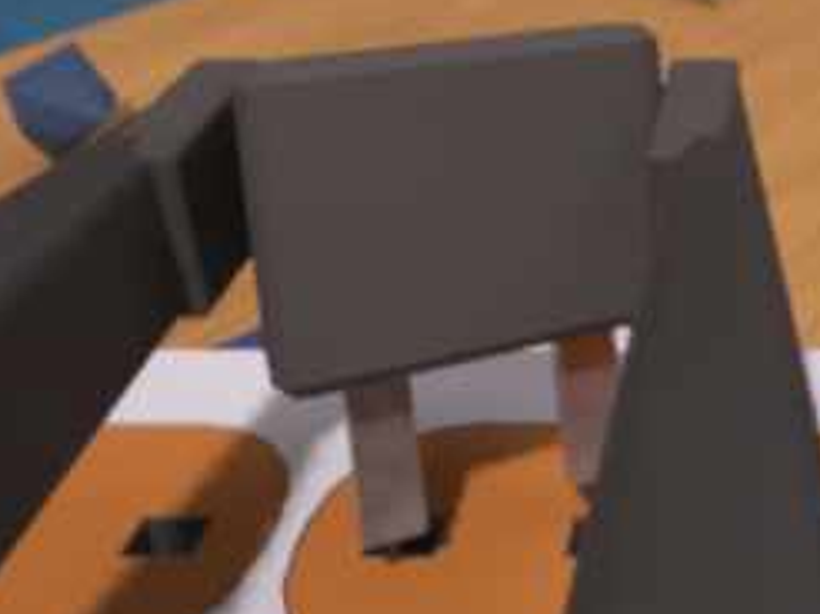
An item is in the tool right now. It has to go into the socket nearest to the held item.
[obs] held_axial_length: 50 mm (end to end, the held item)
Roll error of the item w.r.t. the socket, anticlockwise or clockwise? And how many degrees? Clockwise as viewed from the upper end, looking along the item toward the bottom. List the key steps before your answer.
Across its bottom, its midline runs from (362, 544) to (624, 470)
Matched to the socket, that would run from (370, 516) to (629, 494)
So it's rolled about 28° anticlockwise
So: 28° anticlockwise
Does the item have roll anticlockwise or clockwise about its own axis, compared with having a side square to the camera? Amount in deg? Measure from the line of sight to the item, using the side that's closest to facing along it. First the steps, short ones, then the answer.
Across its bottom, its midline runs from (362, 544) to (624, 470)
Square to the camera, that would run from (361, 535) to (629, 478)
So it's rolled about 10° anticlockwise
So: 10° anticlockwise
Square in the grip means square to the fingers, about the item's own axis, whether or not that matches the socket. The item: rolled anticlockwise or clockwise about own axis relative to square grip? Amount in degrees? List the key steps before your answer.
Across its bottom, its midline runs from (362, 544) to (624, 470)
Square in the fingers, that would run from (369, 518) to (629, 493)
So it's rolled about 27° anticlockwise
So: 27° anticlockwise
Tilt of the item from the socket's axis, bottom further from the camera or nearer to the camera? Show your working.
If it were straight, the item would be seen about 47° from end-on
It's seen about 68° from end-on
Its upper end leans 68 - 47 = 21° further from the camera, so its bottom points nearer to the camera
So: Nearer
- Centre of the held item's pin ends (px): (499, 505)
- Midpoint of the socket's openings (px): (505, 535)
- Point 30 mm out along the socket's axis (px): (474, 309)
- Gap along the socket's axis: 4.3 mm
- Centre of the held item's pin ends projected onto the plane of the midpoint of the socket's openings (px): (503, 535)
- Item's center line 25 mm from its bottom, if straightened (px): (473, 315)
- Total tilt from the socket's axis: 21°
